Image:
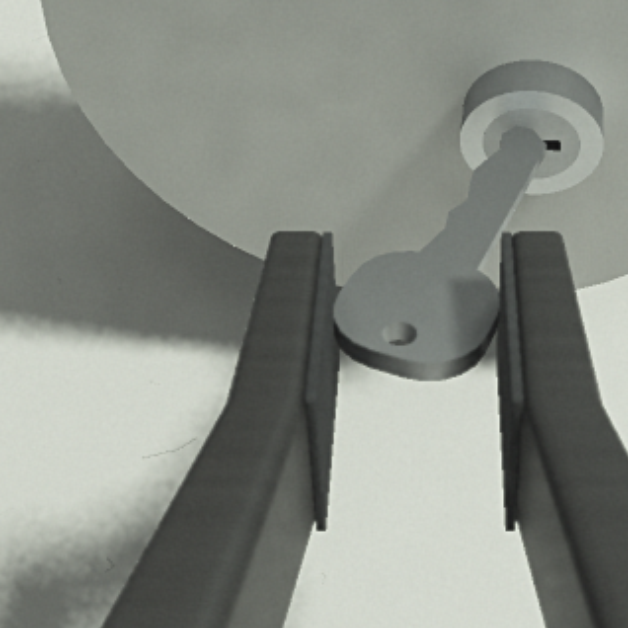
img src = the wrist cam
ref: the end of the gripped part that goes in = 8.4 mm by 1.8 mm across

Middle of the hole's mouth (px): [531, 144]
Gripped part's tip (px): [524, 132]
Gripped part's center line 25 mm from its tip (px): [466, 229]
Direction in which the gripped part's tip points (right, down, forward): [0.36, -0.46, 0.81]
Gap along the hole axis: 0.7 mm
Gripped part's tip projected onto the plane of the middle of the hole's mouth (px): [524, 129]
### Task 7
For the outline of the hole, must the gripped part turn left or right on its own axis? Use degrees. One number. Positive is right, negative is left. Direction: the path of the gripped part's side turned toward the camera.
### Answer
-1
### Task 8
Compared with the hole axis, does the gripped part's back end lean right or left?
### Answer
Left
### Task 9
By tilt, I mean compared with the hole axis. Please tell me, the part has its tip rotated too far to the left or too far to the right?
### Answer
Too far to the right.
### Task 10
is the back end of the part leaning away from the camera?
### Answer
no
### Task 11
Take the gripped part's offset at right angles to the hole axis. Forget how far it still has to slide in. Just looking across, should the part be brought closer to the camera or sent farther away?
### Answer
farther away
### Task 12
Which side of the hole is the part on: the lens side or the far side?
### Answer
the lens side
